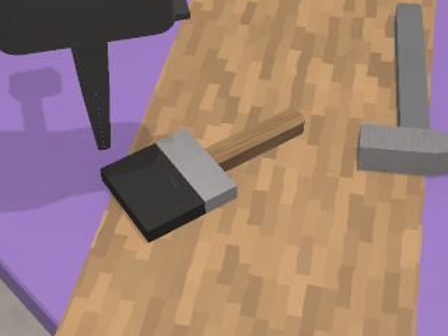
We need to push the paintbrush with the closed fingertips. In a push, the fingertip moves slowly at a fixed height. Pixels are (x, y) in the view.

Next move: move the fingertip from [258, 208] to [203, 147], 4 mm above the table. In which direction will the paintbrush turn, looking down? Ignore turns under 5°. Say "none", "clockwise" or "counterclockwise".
counterclockwise
